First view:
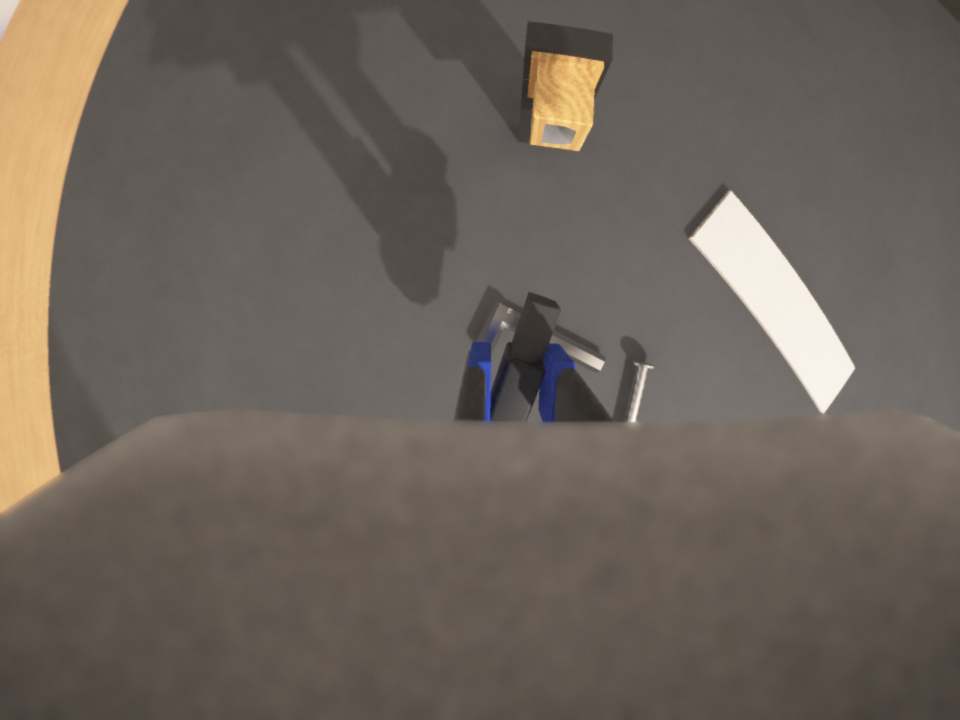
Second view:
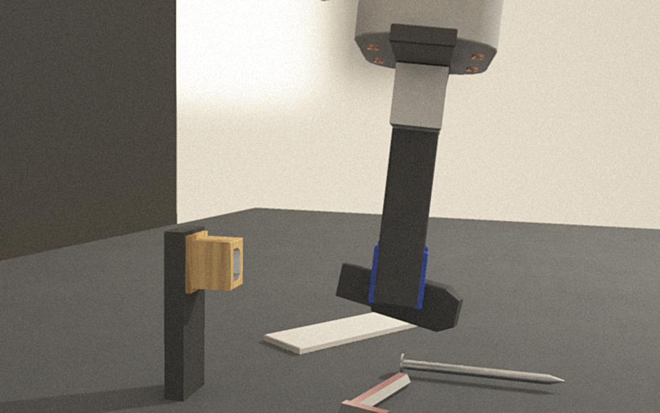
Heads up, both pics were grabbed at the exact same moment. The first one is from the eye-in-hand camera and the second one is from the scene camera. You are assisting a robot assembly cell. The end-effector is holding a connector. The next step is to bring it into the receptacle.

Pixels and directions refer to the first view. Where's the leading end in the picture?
(544, 300)

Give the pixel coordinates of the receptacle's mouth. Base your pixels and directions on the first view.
(558, 135)

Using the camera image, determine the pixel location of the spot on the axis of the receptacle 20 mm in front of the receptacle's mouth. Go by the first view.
(552, 200)

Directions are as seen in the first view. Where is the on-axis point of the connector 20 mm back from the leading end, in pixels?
(522, 363)

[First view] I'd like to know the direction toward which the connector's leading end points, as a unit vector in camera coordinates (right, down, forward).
[0.28, -0.90, -0.33]

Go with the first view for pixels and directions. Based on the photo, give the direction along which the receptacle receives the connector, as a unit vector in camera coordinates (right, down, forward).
[0.11, -0.98, -0.16]

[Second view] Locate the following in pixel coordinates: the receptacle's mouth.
(236, 263)

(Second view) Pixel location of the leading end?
(342, 278)

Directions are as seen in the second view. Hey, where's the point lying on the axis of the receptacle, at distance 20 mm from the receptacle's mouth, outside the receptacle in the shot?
(279, 266)

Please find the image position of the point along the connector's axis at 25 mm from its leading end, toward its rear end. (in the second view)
(395, 294)

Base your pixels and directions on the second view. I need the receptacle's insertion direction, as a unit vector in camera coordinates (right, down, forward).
[-0.97, -0.04, 0.22]

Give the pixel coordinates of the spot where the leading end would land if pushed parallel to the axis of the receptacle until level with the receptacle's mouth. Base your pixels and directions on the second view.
(237, 271)

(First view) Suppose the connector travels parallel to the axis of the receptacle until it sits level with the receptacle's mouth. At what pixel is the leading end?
(560, 140)

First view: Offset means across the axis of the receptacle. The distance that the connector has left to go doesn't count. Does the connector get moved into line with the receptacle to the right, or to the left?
left

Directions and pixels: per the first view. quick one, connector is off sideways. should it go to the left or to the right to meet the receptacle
to the left

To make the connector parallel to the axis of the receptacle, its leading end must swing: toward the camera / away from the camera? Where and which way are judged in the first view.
away

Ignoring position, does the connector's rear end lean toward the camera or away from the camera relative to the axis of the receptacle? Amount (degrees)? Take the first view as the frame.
9.2° away

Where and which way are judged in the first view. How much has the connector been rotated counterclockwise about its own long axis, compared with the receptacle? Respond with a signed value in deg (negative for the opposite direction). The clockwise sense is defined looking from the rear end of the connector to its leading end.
-2.7

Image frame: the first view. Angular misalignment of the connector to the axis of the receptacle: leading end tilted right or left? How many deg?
12.0° right

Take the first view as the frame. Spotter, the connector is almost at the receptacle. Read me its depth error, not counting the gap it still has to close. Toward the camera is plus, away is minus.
-3.9 mm

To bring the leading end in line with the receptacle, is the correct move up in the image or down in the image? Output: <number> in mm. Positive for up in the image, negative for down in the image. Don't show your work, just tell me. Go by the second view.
3.5

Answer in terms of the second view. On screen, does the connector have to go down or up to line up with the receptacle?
Up

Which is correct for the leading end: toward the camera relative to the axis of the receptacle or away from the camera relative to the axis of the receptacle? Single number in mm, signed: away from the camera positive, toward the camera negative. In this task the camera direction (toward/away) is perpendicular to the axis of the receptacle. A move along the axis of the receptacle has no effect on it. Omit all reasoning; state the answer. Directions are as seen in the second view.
1.8

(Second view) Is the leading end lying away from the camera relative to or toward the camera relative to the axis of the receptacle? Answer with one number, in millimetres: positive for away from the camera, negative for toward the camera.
1.8

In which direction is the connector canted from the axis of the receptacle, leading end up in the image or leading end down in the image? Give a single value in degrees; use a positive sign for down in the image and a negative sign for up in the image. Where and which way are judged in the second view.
-12.1

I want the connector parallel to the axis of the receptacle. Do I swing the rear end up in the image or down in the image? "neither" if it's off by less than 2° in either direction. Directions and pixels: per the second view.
up
